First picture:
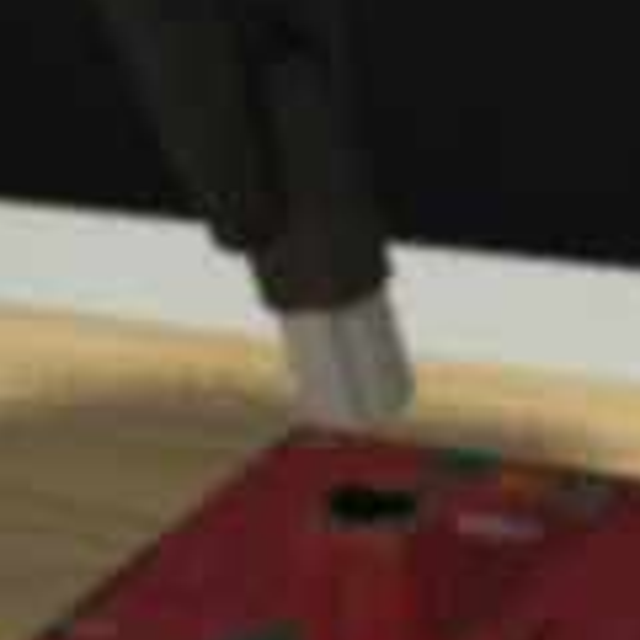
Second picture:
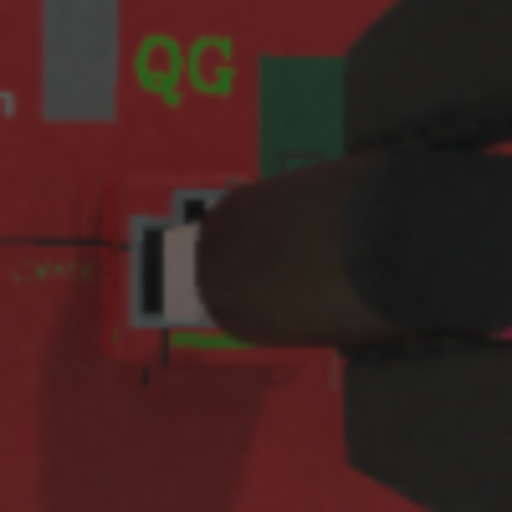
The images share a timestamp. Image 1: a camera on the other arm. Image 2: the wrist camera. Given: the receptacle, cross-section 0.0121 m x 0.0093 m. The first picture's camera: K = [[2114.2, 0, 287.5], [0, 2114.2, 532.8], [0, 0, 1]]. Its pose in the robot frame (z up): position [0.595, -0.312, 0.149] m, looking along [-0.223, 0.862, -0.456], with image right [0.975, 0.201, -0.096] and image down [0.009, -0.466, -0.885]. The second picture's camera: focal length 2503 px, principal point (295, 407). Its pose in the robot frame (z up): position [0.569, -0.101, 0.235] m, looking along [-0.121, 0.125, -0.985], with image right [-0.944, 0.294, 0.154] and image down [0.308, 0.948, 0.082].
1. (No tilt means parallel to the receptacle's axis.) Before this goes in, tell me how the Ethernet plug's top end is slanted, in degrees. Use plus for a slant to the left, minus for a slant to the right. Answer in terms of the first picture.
+11.0°

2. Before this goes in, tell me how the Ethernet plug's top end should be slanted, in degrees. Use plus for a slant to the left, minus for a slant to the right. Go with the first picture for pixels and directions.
-11.0°

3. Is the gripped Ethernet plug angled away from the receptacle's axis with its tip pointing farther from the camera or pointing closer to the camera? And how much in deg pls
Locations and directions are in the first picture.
0.9 degrees closer

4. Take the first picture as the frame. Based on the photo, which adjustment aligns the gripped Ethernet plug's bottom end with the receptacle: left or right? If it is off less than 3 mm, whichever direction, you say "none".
none

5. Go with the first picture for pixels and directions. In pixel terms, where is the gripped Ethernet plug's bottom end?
(363, 407)

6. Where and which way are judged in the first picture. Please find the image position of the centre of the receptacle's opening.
(372, 502)

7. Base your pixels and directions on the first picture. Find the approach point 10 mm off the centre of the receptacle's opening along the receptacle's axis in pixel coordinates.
(366, 427)

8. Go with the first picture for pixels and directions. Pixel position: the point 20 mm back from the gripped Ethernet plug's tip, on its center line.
(316, 252)

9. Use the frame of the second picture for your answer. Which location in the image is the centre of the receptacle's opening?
(216, 272)

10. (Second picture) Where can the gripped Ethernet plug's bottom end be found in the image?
(238, 276)

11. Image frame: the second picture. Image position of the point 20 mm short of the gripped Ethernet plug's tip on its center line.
(327, 261)

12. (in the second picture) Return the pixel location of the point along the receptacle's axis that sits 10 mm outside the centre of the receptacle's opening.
(232, 276)

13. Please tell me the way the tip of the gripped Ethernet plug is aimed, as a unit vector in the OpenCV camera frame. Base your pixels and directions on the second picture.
[-0.32, 0.00, 0.95]

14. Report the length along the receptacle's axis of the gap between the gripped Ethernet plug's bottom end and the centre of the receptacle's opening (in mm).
12.7

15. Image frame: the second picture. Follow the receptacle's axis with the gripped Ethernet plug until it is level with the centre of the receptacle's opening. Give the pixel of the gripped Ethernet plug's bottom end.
(217, 271)

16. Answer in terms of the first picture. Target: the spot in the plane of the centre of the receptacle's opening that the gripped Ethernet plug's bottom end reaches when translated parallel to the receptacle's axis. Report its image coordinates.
(371, 502)
